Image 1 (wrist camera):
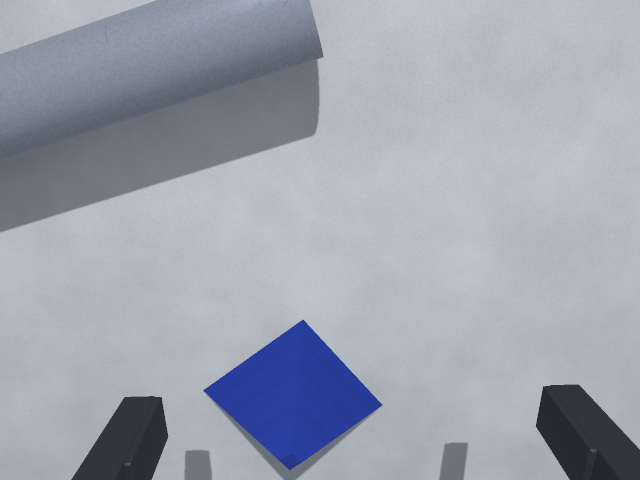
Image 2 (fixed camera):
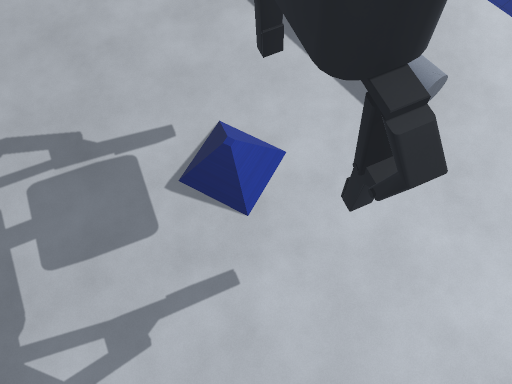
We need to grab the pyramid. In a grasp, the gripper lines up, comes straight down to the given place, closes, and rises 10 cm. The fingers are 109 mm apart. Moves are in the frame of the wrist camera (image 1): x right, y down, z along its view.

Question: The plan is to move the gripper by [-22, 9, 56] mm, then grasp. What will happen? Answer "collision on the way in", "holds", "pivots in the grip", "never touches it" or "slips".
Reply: slips
